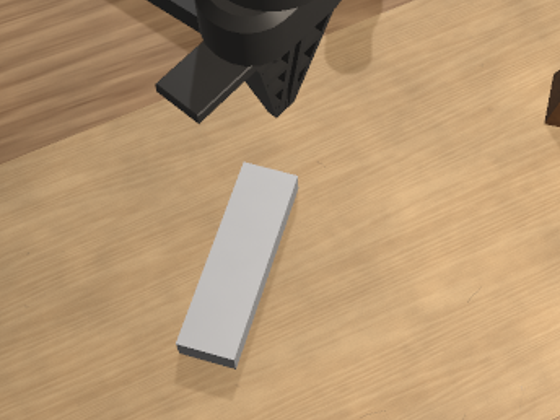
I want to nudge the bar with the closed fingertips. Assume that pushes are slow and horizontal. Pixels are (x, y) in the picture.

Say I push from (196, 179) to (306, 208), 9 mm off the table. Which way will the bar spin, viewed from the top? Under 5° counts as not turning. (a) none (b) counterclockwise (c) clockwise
c
